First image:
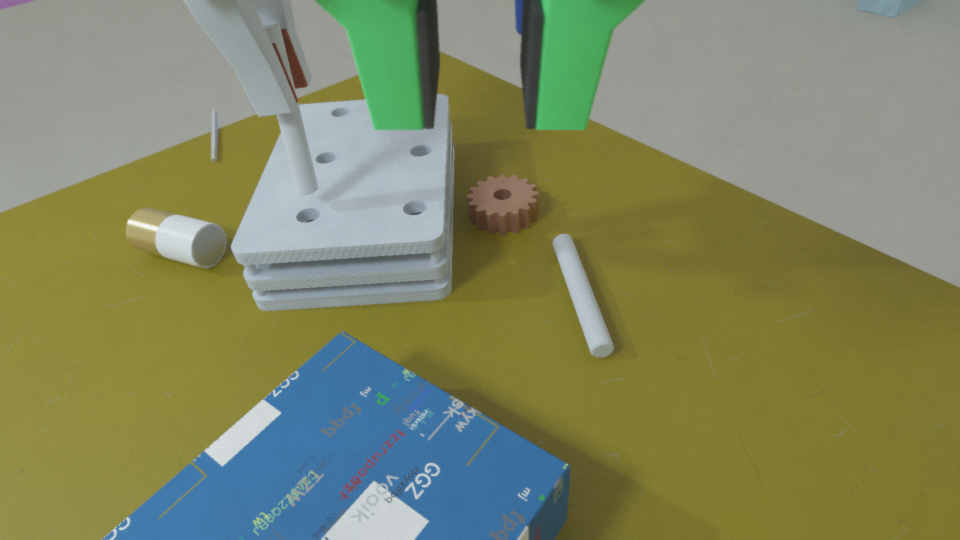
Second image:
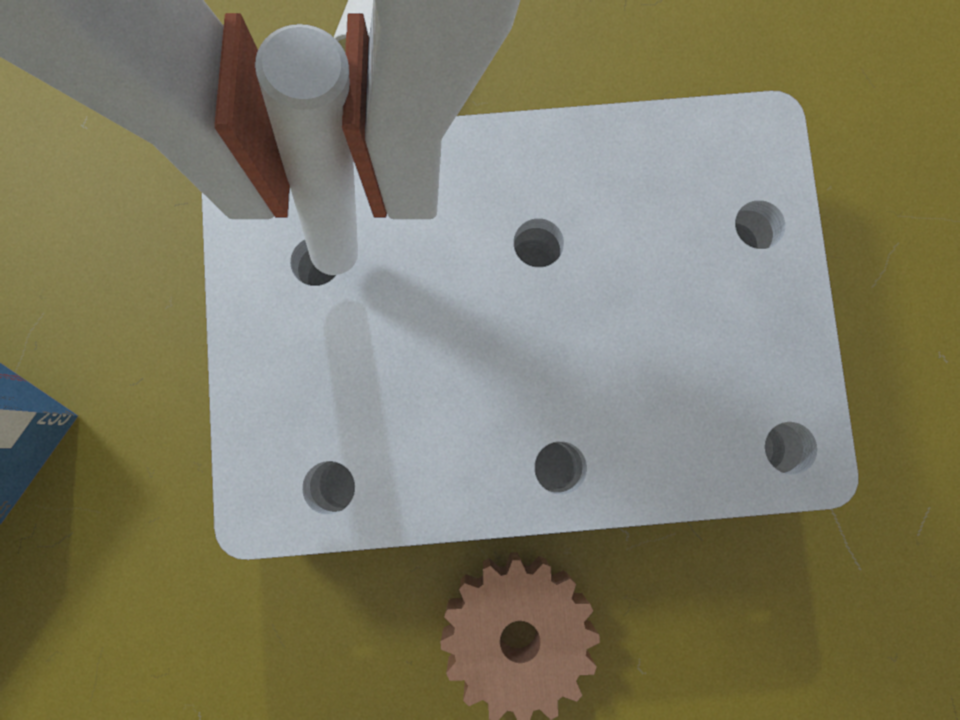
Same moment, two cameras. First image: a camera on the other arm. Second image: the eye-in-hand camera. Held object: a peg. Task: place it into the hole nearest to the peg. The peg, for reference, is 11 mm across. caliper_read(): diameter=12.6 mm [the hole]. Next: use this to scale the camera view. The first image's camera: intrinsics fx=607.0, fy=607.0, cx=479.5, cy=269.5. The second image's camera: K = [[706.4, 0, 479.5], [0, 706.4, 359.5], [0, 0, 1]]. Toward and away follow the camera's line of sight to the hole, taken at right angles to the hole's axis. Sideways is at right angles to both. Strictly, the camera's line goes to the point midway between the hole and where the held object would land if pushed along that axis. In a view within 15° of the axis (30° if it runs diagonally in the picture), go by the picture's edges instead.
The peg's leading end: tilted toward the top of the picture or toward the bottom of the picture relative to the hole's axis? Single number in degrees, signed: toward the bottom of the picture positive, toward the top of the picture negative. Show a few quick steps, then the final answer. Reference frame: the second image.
Leading end at (334, 252)
50 mm back along its center line: (319, 166)
If it were straight, that would be at (270, 168)
The difference has a component of 3.7 px toward the top of the picture
At about 5.91 px/mm, that's 3.7 / 5.91 = 0.6 mm
Its top leans asin(0.6 / 50) = 1° that way, so its leading end points toward the bottom of the picture
Answer: 1

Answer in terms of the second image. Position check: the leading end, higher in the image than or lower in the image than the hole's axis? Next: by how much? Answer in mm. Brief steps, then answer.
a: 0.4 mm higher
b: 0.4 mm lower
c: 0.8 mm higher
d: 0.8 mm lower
Leading end at (334, 252), hole at (315, 261)
Gap along the axis ≈ 10.6 mm
Pushed straight in, it lands at (342, 264)
Its miss has a component of 3.3 px toward the bottom of the picture
Scale that way ≈ 3.95 px/mm
Offset = 3.3 / 3.95 = 0.8 mm
Answer: d

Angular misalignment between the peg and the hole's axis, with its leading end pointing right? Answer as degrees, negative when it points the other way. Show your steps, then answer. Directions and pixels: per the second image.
Leading end at (334, 252)
50 mm back along its center line: (319, 166)
If it were straight, that would be at (270, 168)
The difference has a component of 47.4 px right
At about 6.16 px/mm, that's 47.4 / 6.16 = 7.7 mm
Its top leans asin(7.7 / 50) = 9° that way, so its leading end points left
Answer: -9
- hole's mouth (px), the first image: (308, 215)
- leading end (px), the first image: (308, 190)
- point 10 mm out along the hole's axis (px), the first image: (303, 199)
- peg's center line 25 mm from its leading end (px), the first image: (296, 144)
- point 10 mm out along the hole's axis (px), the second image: (305, 250)
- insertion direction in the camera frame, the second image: [0.00, 0.12, 0.99]
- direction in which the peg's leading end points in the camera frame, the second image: [-0.15, 0.13, 0.98]
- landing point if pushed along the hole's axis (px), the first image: (313, 207)

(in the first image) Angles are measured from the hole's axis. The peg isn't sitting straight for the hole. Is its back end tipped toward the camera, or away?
Away

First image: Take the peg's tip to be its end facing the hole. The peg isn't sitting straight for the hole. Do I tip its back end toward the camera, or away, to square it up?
Toward
